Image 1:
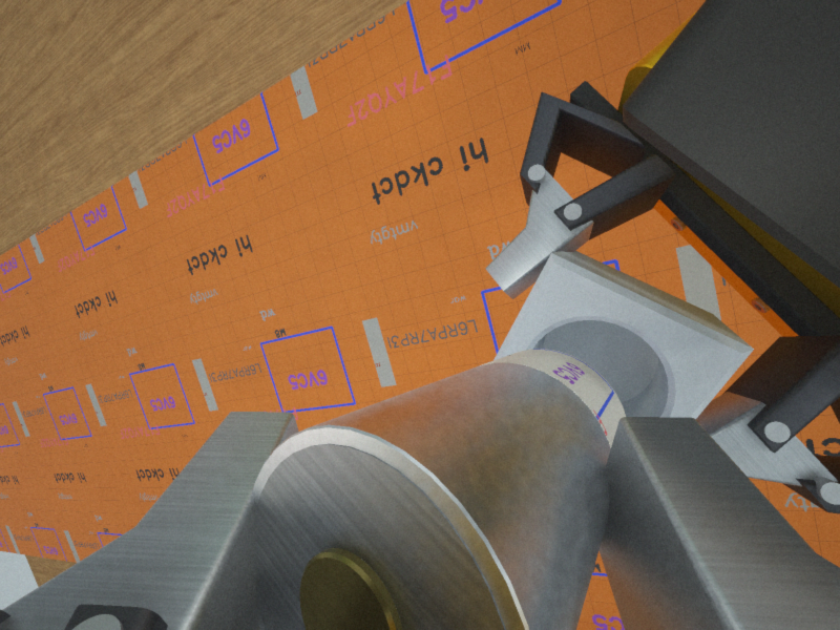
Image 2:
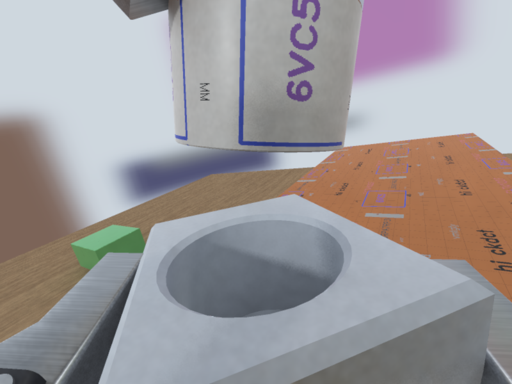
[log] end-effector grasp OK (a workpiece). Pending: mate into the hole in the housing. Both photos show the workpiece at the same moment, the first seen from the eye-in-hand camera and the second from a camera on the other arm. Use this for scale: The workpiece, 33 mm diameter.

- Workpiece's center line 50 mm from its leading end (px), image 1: [420, 546]
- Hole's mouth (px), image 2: [253, 246]
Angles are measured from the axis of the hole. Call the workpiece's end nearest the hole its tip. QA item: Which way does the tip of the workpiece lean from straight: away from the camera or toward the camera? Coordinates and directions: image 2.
The tip leans 1.6° away from the camera.
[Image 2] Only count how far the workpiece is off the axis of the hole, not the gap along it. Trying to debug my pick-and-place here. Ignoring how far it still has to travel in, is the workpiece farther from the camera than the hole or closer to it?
Farther
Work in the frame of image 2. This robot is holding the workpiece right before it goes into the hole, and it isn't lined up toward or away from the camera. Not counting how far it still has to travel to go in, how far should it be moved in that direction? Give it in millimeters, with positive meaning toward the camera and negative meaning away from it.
+7.6 mm
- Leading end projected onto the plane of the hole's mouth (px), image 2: [269, 228]
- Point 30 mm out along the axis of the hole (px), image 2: [229, 82]
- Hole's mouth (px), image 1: [590, 386]
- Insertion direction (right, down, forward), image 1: [0.46, -0.18, 0.87]
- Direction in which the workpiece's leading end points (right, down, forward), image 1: [0.54, -0.04, 0.84]
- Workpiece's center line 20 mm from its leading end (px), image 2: [263, 33]
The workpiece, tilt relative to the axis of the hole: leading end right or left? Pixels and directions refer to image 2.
Left
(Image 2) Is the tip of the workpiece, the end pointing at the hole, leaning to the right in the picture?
No
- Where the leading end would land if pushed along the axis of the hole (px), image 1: [557, 392]
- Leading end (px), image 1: [544, 423]
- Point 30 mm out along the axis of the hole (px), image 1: [579, 440]
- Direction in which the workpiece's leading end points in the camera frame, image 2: [-0.04, 0.96, 0.28]
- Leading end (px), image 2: [259, 143]
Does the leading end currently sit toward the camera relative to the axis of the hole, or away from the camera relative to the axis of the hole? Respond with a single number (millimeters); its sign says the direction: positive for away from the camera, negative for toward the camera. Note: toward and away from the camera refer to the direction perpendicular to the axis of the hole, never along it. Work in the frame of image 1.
4.8
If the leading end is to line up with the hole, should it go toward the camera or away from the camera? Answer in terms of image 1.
Toward
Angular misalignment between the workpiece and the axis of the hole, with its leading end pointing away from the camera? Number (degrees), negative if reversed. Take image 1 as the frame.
5.9
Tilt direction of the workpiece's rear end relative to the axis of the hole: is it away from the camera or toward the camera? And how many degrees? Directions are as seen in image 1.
Toward, 5.9 deg
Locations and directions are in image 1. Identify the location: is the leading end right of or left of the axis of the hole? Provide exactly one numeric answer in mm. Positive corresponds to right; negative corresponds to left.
-7.1
